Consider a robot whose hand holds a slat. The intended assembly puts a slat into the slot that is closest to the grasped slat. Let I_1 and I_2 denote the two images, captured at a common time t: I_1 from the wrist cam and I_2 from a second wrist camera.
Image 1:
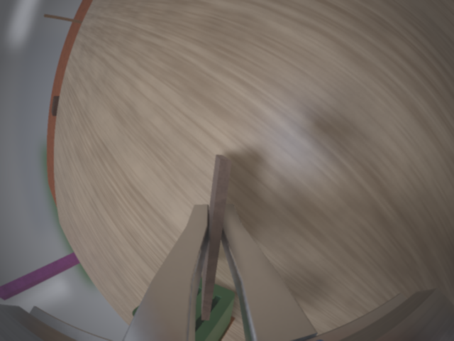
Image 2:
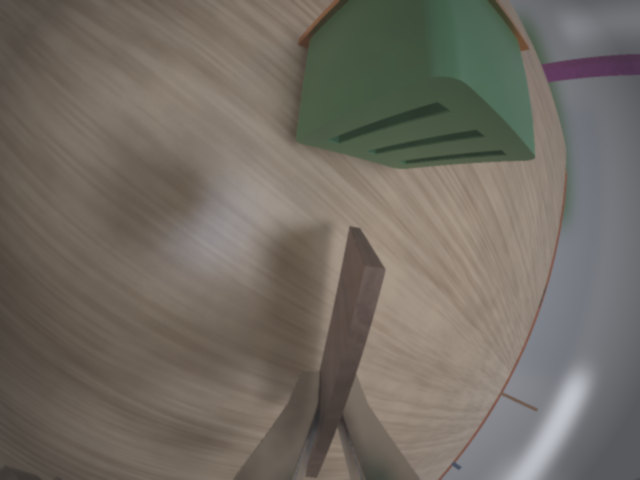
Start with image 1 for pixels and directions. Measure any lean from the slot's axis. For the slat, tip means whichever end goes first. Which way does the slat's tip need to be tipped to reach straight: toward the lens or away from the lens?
Away from the lens, by 7.3°.

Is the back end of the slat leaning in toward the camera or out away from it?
away

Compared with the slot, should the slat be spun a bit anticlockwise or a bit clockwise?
clockwise

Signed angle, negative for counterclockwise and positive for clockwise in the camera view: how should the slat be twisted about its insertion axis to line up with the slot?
30.4°

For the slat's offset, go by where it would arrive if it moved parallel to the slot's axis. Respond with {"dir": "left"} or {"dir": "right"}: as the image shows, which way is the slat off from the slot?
{"dir": "right"}
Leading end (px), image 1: (205,292)
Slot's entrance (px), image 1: (203,316)
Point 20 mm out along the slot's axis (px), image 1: (203,303)
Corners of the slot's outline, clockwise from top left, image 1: (215,295), (221,297), (188,340), (182,336)
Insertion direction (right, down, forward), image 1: [-0.07, 0.97, 0.24]
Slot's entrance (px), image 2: (375,127)
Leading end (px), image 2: (362,240)
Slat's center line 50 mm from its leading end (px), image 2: (331,371)
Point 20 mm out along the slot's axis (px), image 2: (371,189)
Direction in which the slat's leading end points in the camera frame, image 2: [0.16, -0.96, -0.22]
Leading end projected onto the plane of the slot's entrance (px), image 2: (372,126)
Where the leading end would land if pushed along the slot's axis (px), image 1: (205,316)

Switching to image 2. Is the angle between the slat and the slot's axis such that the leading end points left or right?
Right

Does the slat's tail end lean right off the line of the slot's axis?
No
